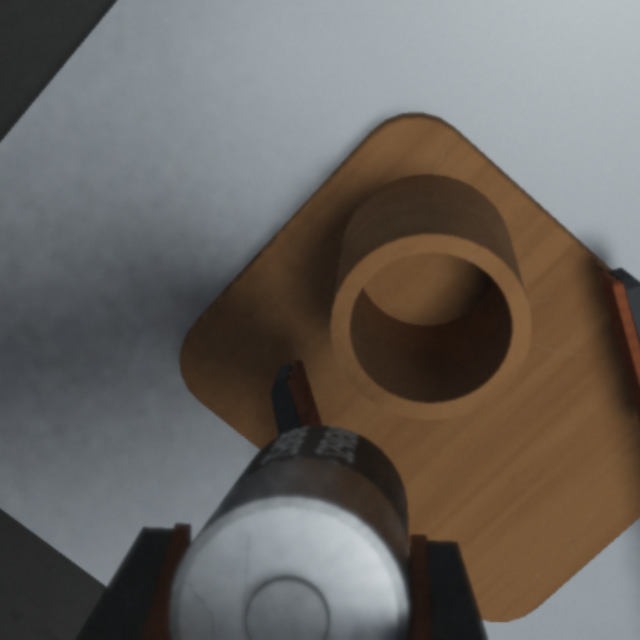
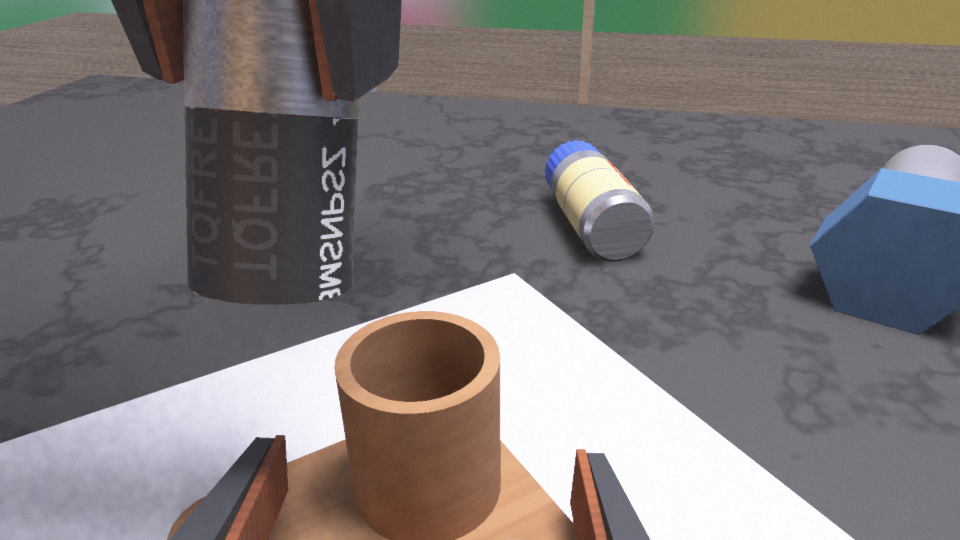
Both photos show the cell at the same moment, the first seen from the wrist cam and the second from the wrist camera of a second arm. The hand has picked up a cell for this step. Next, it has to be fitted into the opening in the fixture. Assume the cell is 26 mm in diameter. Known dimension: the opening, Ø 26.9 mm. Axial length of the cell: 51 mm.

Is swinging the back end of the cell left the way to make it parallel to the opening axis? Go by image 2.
Yes
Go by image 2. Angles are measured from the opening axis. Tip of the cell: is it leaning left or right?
Left.
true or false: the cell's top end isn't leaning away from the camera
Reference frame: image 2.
false
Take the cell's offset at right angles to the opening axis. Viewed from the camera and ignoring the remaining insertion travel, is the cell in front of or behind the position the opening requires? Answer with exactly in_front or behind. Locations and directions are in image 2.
in_front
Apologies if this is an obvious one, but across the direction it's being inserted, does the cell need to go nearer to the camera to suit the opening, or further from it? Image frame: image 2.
further
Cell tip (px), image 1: [321, 511]
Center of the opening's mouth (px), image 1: [431, 329]
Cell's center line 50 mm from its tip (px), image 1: [288, 617]
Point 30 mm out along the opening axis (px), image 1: [436, 413]
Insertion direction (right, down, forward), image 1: [0.01, -0.32, 0.95]
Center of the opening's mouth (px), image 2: [417, 356]
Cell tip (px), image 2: [272, 285]
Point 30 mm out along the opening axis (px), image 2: [407, 223]
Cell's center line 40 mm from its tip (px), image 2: [274, 32]
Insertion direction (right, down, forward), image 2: [0.02, 0.86, 0.51]
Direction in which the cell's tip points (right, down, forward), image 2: [-0.07, 0.97, 0.21]
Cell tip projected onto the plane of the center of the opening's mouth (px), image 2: [296, 402]
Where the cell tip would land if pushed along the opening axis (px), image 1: [331, 431]
